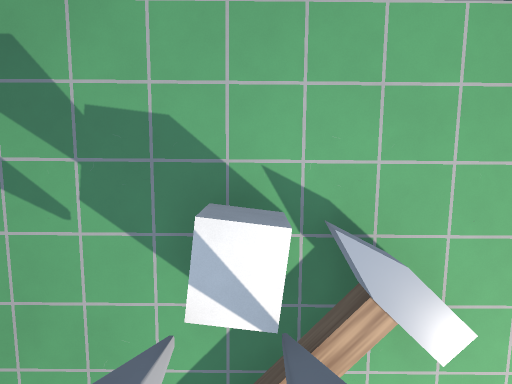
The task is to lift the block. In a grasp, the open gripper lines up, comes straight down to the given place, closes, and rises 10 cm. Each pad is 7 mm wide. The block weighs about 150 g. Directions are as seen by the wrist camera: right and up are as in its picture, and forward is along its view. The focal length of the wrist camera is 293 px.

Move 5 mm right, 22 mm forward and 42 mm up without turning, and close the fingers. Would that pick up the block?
Yes
